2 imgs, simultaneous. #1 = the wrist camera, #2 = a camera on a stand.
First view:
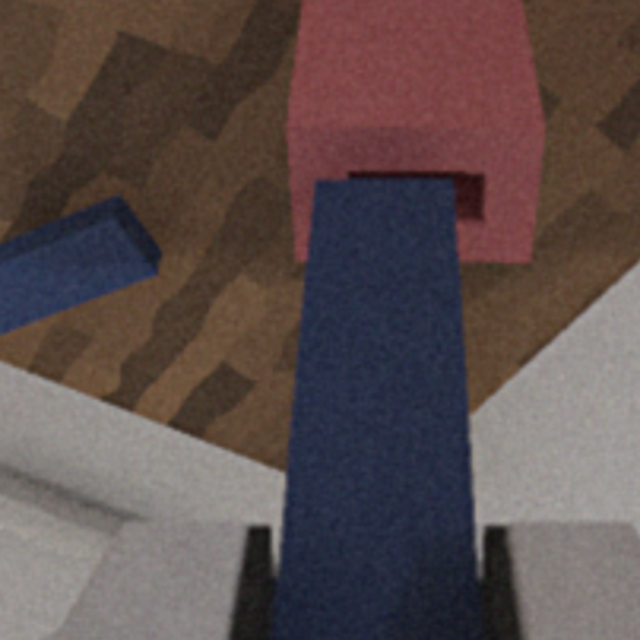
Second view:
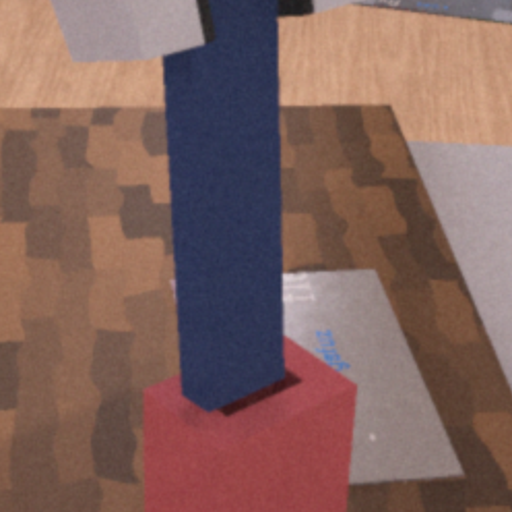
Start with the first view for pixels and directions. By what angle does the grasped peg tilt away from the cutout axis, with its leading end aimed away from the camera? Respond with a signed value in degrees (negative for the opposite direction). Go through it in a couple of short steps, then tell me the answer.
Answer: Leading end at [384, 203]
50 mm back along its center line: [379, 533]
If it were straight, that would be at [380, 566]
The difference has a component of 31.6 px towards the camera
At about 6.68 px/mm, that's 31.6 / 6.68 = 4.7 mm
Its tail end leans asin(4.7 / 50) = 5° that way, so its leading end points away from the camera
Answer: 5
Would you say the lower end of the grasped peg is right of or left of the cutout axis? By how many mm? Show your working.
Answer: Leading end at [384, 203], cutout at [414, 197]
Gap along the axis ≈ 1.5 mm
Pushed straight in, it lands at [384, 195]
Its miss has a component of 30.6 px left
Scale that way ≈ 8.64 px/mm
Offset = 30.6 / 8.64 = 3.5 mm
Answer: 3.5 mm left
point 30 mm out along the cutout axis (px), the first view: [418, 385]
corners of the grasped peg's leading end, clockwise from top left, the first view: [314, 178], [453, 179], [451, 228], [317, 228]
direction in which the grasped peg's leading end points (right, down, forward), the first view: [0.01, -0.76, 0.65]
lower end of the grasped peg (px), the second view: [233, 386]
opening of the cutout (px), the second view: [251, 387]
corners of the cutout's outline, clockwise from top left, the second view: [198, 393], [274, 360], [302, 380], [226, 415]
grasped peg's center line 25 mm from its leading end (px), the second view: [228, 245]
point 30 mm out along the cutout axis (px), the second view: [258, 225]
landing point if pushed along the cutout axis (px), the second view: [233, 394]
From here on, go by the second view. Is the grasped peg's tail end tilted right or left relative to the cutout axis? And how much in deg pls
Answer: 4° left
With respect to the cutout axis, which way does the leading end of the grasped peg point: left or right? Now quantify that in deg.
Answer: 4° right
